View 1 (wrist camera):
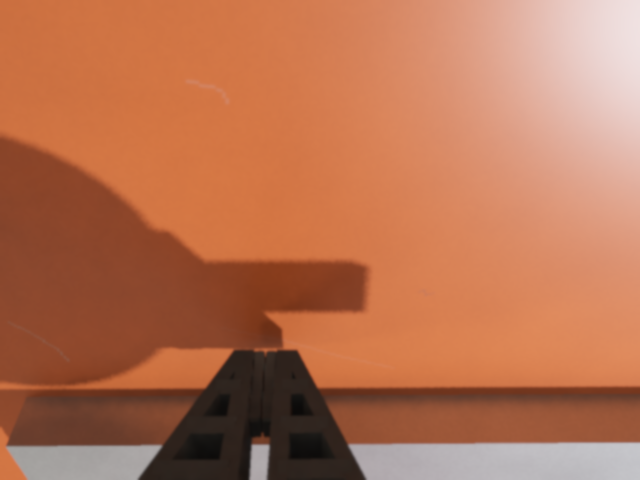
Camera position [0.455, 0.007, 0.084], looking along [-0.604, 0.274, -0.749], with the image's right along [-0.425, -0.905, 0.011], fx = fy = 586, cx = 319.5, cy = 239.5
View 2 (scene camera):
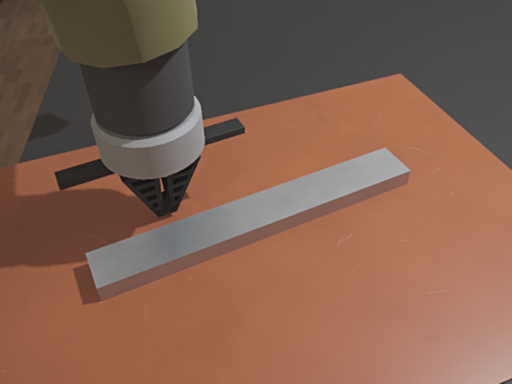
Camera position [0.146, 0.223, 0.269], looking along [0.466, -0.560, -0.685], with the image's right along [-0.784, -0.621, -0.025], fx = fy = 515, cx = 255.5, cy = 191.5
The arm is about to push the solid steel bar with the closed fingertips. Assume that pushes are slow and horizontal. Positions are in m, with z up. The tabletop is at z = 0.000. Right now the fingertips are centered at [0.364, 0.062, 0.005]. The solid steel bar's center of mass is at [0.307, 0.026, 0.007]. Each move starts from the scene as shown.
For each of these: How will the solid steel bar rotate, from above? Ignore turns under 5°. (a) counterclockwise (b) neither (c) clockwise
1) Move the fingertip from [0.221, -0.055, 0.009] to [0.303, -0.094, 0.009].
a
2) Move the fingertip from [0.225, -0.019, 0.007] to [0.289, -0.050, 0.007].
a
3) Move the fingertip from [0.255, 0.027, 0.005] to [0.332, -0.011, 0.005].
a
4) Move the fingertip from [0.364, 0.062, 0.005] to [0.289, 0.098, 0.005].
a
